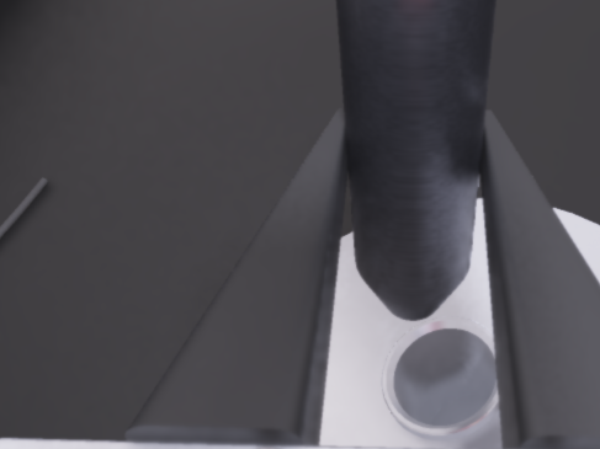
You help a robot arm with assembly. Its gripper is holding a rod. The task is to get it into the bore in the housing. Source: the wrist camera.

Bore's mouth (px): (442, 371)
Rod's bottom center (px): (412, 296)
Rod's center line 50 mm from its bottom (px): (414, 155)
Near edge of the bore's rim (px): (462, 417)
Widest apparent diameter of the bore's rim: 107 px
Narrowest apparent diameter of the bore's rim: 94 px
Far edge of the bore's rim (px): (425, 330)
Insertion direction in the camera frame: [0.27, 0.74, 0.61]
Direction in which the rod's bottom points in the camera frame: [0.01, 0.76, 0.65]
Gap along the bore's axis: 35.0 mm
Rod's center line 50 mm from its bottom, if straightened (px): (353, 158)
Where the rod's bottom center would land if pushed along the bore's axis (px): (443, 367)
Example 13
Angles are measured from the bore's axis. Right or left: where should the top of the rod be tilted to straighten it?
left
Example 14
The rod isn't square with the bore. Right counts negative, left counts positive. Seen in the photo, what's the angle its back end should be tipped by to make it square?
14°
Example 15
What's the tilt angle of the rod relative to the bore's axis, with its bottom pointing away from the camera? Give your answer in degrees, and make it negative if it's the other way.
+6
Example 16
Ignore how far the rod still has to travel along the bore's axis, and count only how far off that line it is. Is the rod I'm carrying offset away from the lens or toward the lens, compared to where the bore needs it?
It's offset away from the lens.
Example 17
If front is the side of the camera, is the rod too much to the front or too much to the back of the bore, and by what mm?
Too much to the back, 1.0 mm.
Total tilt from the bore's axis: 15°
